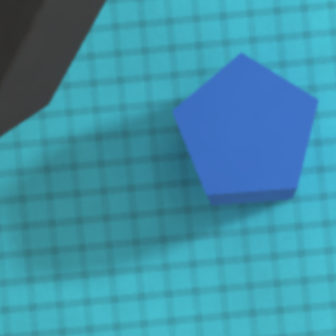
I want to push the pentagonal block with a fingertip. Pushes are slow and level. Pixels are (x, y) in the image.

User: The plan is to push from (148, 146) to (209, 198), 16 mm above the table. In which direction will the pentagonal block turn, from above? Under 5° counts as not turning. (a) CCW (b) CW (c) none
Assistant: a
